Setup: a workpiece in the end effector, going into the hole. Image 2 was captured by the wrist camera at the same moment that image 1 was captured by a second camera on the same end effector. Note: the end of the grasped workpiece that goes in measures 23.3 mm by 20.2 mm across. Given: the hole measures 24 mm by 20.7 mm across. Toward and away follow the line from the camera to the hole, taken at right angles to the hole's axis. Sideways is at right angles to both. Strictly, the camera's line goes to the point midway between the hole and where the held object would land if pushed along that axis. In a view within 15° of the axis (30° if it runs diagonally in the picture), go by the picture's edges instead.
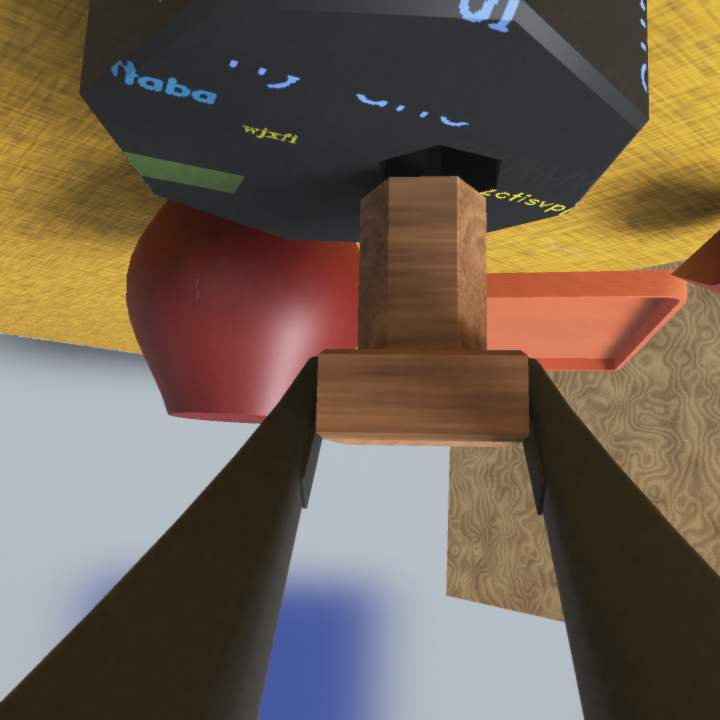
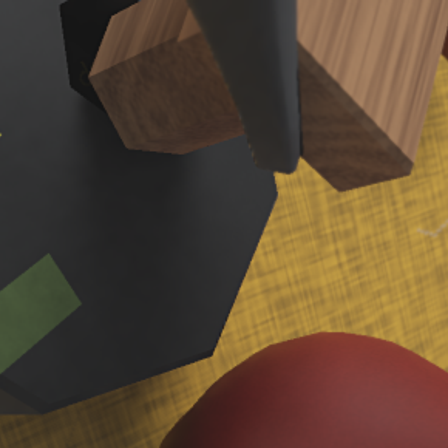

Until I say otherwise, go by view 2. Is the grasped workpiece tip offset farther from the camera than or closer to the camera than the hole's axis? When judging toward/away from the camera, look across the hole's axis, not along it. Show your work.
View 2: leading end at [148, 87], hole at [120, 54]
View 1: leading end at [422, 199], hole at [439, 175]
Let g be the gap along the axis, d the offset away from view 2's camera, and s the offset downward in view 2
s ≈ 6.2 mm
In view 2 it looks 1.9 mm out along the axis: 0.66 g + 0.75 d - 0.02 s = 1.9
In view 1 it looks 4.2 mm out along the axis: 0.91 g + 0.24 d + 0.33 s = 4.2
Solving: g = 2.2 mm, d = 0.8 mm
Answer: farther
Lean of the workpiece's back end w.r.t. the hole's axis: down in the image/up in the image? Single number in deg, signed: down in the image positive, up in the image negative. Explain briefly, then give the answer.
Leading end at [148, 87]
30 mm back along its center line: [285, 29]
If it were straight, that would be at [282, 33]
The difference has a component of 2.1 px up in the image
At about 7.79 px/mm, that's 2.1 / 7.79 = 0.3 mm
Its back end leans asin(0.3 / 30) = 1° that way, so its leading end points down in the image
Answer: -1
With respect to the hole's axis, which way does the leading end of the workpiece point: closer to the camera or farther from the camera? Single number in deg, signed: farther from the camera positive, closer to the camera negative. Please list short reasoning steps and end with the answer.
Leading end at [148, 87]
30 mm back along its center line: [285, 29]
If it were straight, that would be at [282, 33]
The difference has a component of 3.2 px farther from the camera
At about 4.69 px/mm, that's 3.2 / 4.69 = 0.7 mm
Its back end leans asin(0.7 / 30) = 1° that way, so its leading end points closer to the camera
Answer: -1
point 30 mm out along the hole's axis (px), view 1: [435, 340]
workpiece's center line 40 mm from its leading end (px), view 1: [421, 413]
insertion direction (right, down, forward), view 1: [0.04, -0.99, 0.15]
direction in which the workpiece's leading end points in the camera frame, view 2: [-0.73, 0.02, 0.69]
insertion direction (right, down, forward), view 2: [-0.72, 0.00, 0.70]
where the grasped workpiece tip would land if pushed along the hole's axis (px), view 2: [140, 91]
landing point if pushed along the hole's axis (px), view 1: [423, 187]
